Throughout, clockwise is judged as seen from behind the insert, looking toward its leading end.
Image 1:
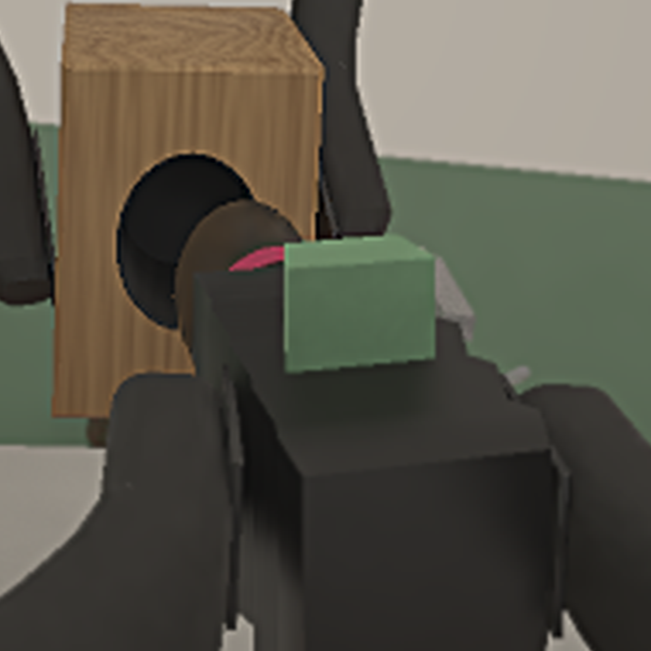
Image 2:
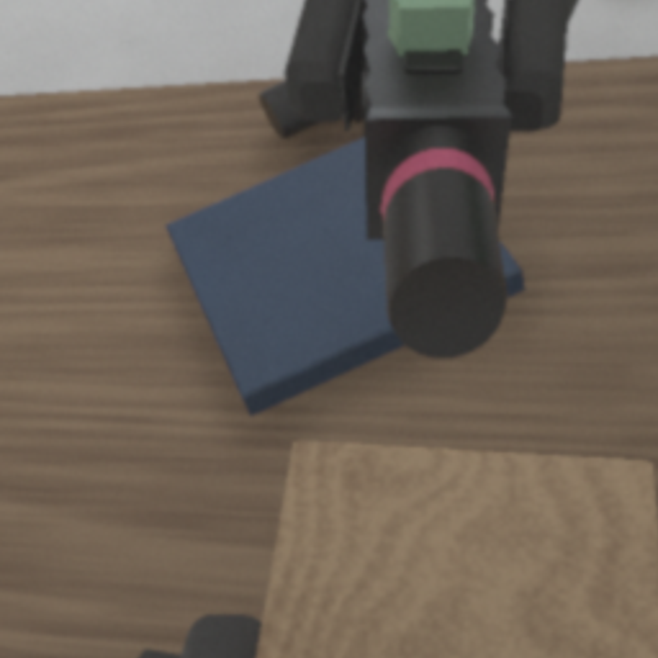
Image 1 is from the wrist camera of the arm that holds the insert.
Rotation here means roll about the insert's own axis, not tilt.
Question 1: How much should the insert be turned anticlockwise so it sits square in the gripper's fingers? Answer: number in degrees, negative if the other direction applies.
-3
